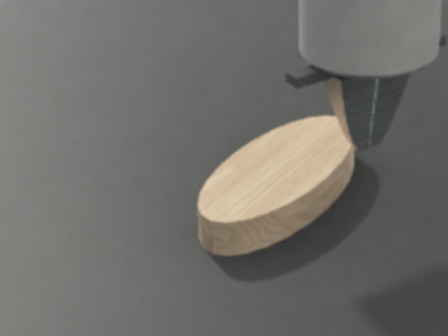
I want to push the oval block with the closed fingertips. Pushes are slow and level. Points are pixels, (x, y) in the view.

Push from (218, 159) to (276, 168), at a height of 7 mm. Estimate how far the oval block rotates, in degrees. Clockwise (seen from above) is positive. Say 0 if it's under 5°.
20
